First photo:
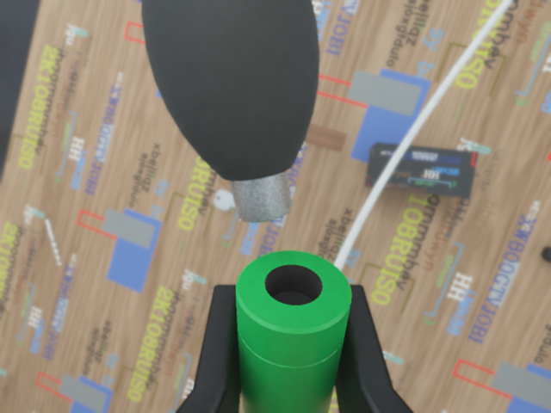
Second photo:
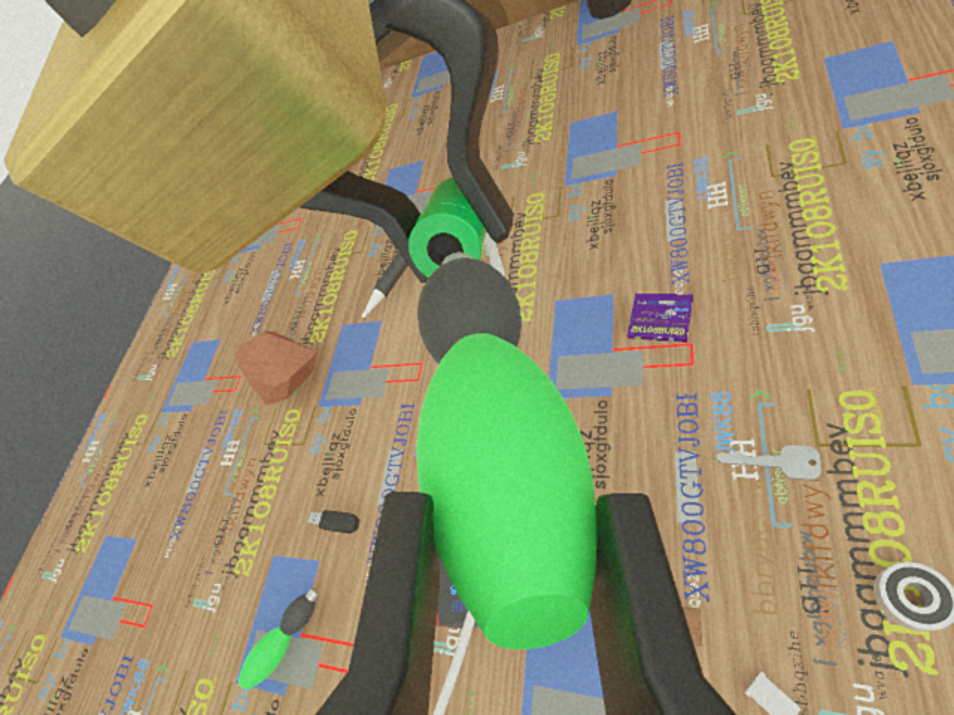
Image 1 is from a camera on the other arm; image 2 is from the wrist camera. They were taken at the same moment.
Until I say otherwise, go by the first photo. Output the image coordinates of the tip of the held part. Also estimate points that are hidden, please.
(264, 211)
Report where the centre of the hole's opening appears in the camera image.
(293, 283)
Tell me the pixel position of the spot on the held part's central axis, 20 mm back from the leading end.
(233, 43)
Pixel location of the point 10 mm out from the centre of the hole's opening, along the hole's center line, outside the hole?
(297, 224)
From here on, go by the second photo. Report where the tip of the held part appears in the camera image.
(458, 268)
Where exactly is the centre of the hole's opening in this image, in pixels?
(444, 250)
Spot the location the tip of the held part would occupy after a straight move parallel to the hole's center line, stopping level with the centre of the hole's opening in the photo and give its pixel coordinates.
(464, 247)
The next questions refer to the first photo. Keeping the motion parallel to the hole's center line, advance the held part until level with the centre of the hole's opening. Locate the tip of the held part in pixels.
(264, 274)
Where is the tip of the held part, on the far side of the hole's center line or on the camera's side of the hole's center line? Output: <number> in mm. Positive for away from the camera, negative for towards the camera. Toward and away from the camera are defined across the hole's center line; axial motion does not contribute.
+1.6
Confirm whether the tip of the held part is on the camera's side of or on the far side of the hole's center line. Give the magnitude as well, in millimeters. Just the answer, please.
far side, 1.6 mm
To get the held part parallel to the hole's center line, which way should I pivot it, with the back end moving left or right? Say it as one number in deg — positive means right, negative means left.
+11
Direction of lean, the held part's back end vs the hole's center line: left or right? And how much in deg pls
left, 11°
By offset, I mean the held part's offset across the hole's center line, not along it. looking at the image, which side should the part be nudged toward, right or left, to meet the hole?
right
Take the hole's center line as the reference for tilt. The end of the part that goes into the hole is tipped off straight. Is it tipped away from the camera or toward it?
toward
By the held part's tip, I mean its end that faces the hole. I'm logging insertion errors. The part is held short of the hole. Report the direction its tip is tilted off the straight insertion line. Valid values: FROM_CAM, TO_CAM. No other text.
TO_CAM
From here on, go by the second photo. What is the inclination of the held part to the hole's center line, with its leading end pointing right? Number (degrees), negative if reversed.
-12
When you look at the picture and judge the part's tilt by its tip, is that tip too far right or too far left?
The tip is too far left.
